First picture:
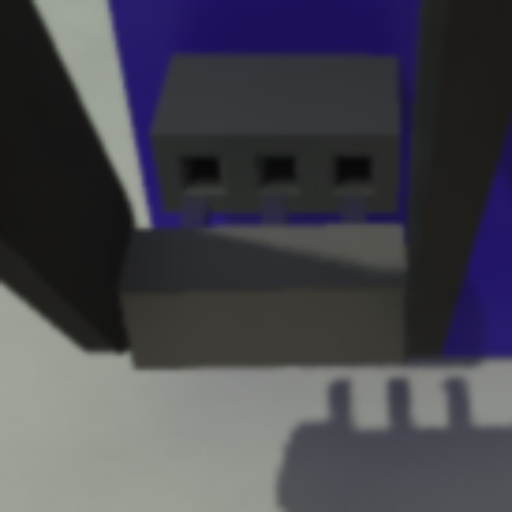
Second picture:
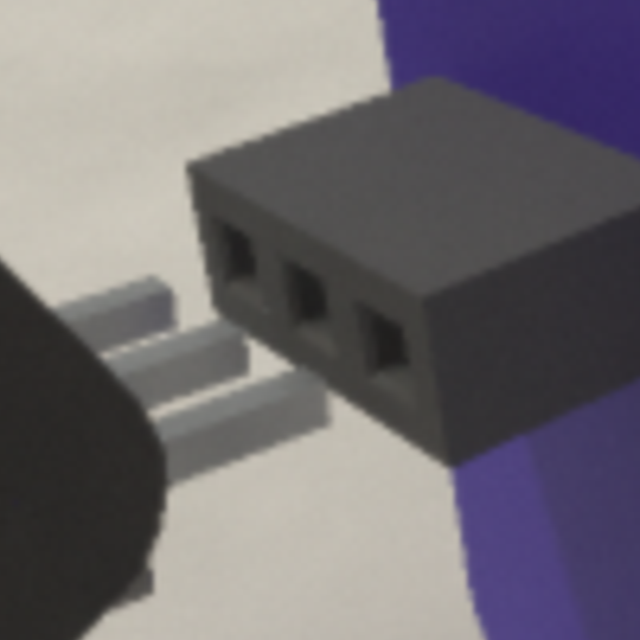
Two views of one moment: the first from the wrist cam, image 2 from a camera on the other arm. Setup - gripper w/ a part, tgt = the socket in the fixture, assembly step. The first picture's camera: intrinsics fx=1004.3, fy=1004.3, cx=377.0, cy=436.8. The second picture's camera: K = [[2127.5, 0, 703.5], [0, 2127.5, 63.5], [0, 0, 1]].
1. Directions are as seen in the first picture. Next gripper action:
Swing the part's rear end 5° away from the camera, pivoting on its leading end. Shift the part 0.9 mm toward the camera. Then slide it straight in.
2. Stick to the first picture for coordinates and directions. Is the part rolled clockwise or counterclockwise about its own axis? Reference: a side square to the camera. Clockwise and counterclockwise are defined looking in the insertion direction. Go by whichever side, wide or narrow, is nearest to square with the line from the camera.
counterclockwise
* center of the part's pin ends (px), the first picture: x=275, y=203
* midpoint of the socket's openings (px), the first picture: x=278, y=175
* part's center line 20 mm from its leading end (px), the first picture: x=270, y=275
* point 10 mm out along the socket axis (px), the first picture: x=274, y=211
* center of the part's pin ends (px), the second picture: x=237, y=345
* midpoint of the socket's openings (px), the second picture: x=307, y=306
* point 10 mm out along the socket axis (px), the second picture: x=194, y=351
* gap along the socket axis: 6.5 mm
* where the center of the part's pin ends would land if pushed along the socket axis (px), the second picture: x=309, y=316
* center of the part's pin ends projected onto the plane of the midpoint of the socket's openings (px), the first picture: x=278, y=180
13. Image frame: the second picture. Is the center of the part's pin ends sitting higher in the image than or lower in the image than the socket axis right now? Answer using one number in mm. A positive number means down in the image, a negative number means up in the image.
0.8
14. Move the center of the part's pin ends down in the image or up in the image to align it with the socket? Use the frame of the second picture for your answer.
up
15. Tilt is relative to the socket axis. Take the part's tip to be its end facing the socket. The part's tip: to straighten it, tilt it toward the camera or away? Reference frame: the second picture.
Toward, by 4°.
